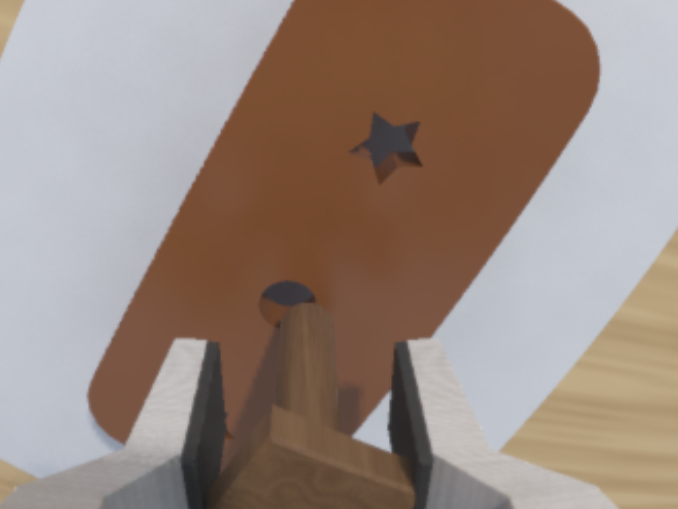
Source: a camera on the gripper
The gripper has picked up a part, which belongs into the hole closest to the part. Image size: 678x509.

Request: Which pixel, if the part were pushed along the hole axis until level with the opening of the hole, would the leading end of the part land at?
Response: (307, 315)
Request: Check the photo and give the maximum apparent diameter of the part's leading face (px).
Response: 44 px
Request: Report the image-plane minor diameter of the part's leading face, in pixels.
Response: 36 px
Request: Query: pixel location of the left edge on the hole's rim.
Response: (258, 304)
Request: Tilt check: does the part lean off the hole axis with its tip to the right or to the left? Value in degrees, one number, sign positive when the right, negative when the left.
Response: 0
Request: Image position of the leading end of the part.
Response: (307, 322)
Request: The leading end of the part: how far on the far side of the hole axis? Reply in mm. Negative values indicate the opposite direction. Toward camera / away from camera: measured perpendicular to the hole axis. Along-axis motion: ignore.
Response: 1.7
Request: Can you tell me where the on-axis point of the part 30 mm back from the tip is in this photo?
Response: (307, 447)
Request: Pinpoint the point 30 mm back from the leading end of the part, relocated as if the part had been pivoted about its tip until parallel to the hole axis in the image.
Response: (307, 447)
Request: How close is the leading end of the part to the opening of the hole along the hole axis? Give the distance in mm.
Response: 2.4 mm
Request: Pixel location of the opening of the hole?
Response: (287, 305)
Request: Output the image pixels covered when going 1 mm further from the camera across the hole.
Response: 5.1
